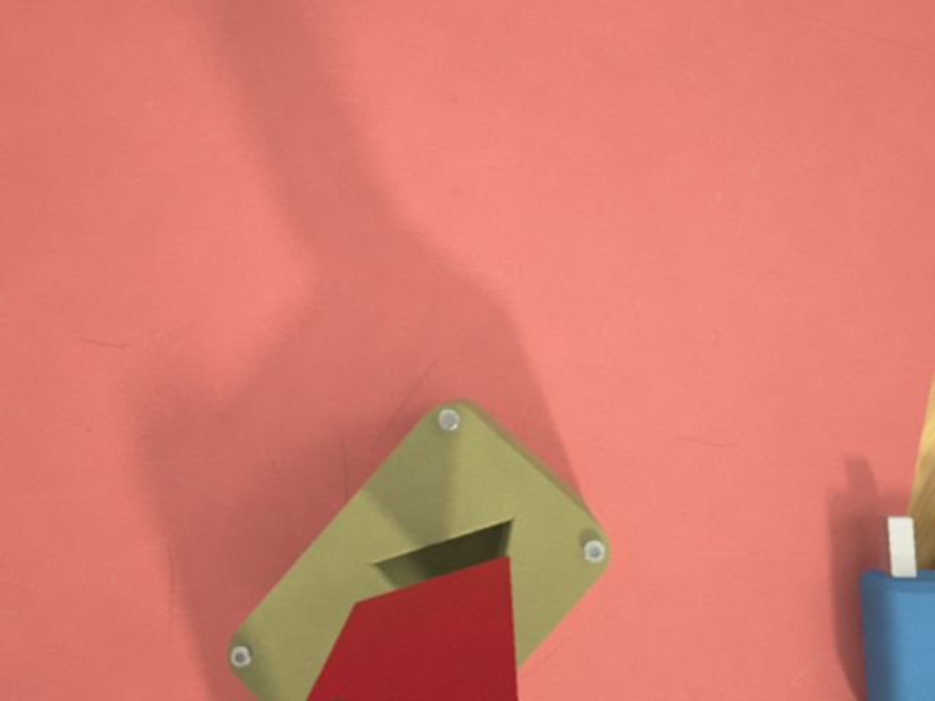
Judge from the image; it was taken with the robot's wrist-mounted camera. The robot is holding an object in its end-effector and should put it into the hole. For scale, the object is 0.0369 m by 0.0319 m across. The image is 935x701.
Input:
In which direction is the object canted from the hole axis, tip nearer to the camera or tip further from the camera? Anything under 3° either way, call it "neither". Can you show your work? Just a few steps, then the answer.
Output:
If it were straight, the object would be seen about 27° from end-on
It's seen about 33° from end-on
Its rear end leans 33 - 27 = 6° further from the camera, so its tip points nearer to the camera
Answer: Nearer

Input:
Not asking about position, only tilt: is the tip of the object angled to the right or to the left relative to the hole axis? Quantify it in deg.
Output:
3° left

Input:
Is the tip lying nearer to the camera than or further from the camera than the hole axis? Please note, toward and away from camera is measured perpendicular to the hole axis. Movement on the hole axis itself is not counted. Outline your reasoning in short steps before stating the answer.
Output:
Tip at [447, 619], hole at [454, 584]
Gap along the axis ≈ 13.6 mm
Pushed straight in, it lands at [454, 592]
Its miss has a component of 8.3 px further from the camera
Scale that way ≈ 3.99 px/mm
Offset = 8.3 / 3.99 = 2.1 mm
Answer: Further
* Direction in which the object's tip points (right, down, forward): [0.06, -0.06, 1.00]
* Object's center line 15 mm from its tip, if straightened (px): [438, 658]
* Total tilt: 7°
